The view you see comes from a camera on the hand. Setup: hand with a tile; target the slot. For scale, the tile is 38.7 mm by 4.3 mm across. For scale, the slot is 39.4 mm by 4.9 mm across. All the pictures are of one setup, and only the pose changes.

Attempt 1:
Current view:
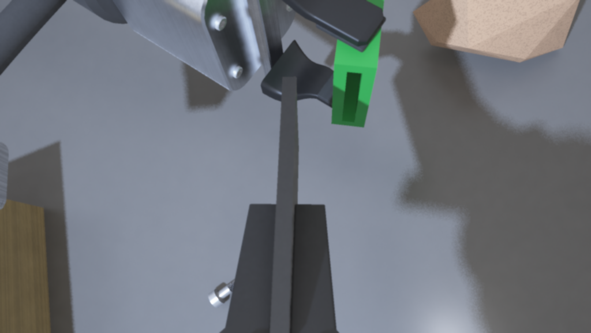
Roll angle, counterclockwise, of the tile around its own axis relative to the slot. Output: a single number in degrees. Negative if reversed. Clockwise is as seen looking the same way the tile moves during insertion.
0
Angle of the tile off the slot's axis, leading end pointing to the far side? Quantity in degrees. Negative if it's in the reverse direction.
15

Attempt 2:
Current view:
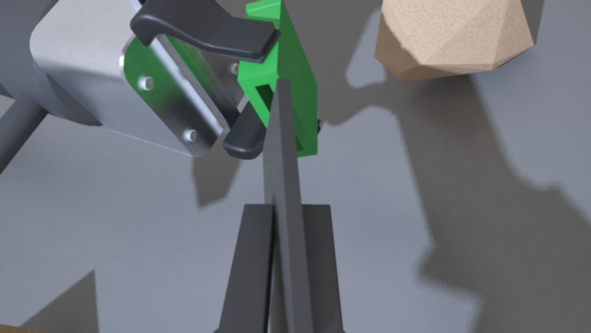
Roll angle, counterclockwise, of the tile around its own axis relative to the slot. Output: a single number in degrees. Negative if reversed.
-28
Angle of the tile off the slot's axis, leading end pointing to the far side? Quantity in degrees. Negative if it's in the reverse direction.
2

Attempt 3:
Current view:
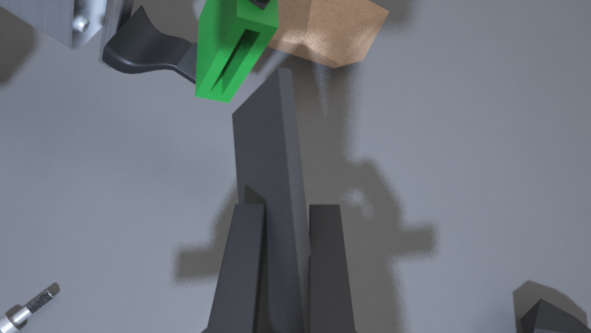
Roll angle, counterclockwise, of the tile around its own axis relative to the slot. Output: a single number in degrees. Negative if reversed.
-1
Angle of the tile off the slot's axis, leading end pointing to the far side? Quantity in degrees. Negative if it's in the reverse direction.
-9

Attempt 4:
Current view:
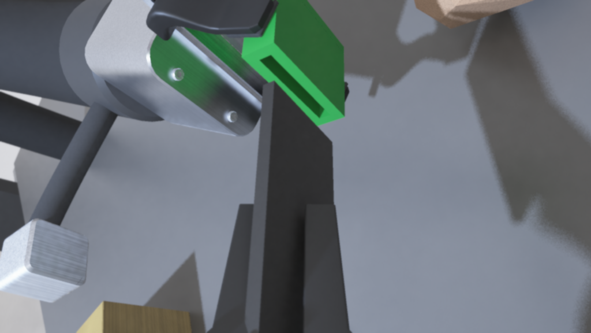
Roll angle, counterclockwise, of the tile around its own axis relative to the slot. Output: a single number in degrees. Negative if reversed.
-2
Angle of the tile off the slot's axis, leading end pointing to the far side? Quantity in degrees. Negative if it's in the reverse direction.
3

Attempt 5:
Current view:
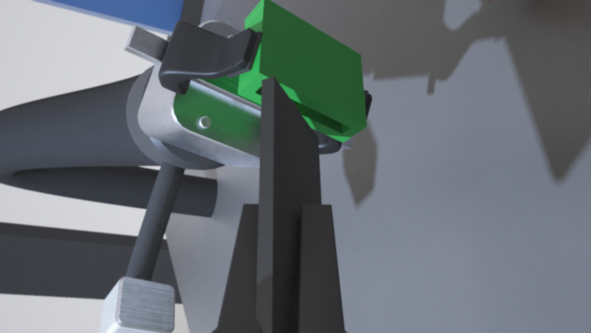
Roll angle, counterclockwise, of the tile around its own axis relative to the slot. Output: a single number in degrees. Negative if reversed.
-30
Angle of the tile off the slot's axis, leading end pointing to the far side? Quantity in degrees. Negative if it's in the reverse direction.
-2
